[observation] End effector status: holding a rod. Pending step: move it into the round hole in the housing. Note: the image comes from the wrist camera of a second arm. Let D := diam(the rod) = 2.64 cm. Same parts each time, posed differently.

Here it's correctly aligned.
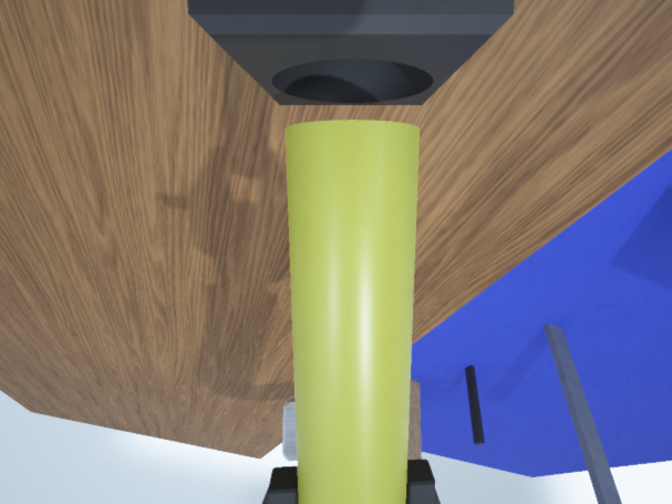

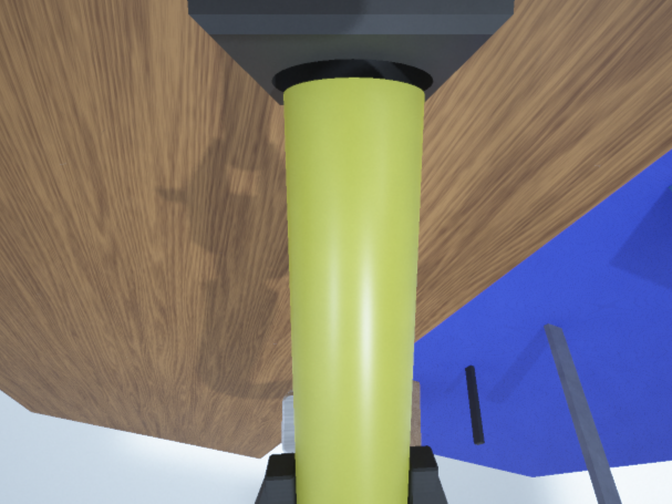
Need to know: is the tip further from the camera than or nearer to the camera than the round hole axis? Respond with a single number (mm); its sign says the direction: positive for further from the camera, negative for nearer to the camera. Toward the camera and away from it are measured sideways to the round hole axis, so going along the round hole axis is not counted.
-2.0

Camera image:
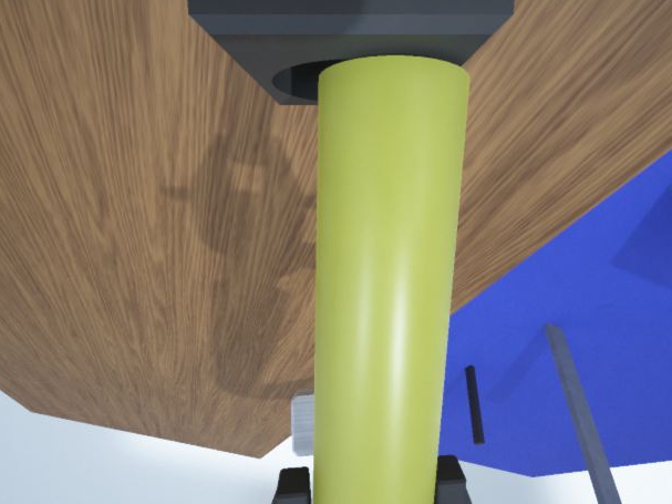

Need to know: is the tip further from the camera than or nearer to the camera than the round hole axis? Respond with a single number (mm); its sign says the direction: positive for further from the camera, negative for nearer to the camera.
-5.1

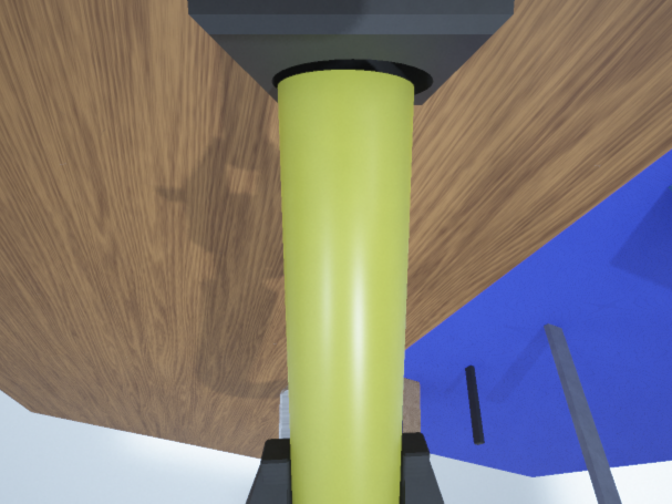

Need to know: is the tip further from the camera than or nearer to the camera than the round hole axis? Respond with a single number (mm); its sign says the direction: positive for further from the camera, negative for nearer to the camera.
0.4

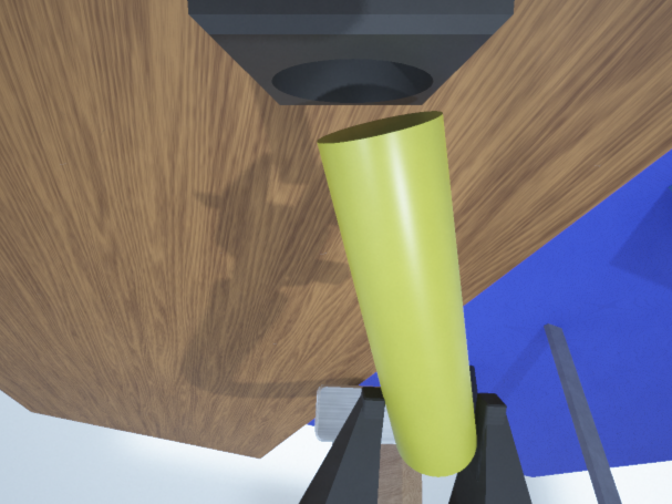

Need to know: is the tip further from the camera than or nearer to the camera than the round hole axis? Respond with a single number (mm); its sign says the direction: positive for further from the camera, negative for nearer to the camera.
3.5

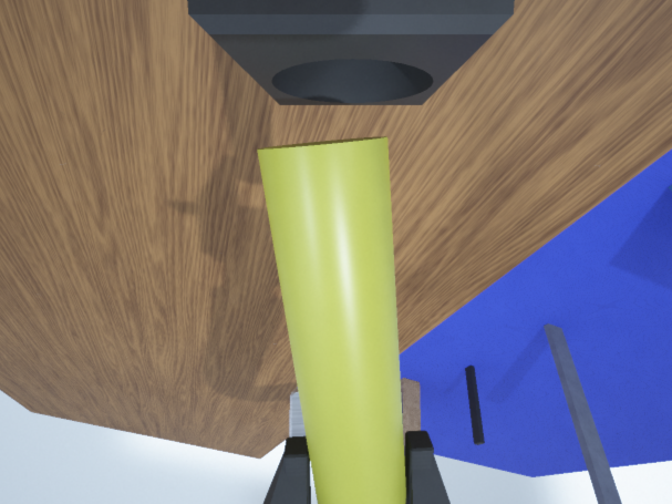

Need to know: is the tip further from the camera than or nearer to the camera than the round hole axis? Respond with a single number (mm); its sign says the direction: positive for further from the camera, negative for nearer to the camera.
1.3

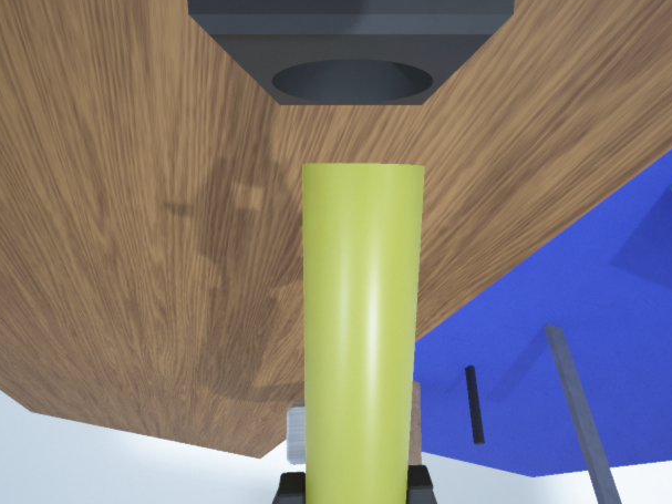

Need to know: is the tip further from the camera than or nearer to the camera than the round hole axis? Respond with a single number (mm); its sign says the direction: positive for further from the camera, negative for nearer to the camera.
5.2

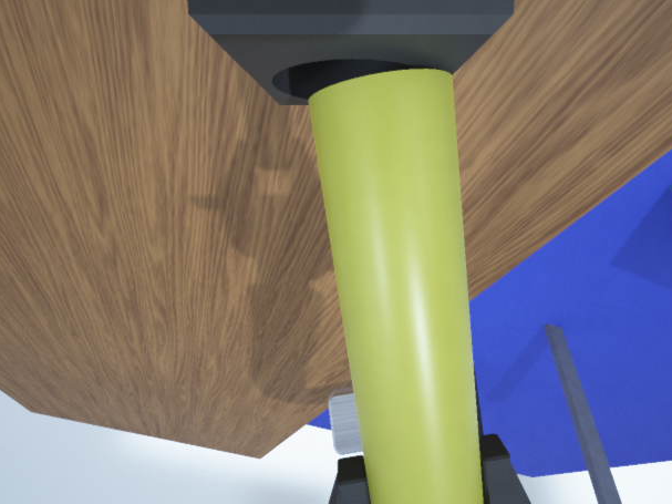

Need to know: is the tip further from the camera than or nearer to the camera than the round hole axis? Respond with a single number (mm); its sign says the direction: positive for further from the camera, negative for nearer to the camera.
-3.2
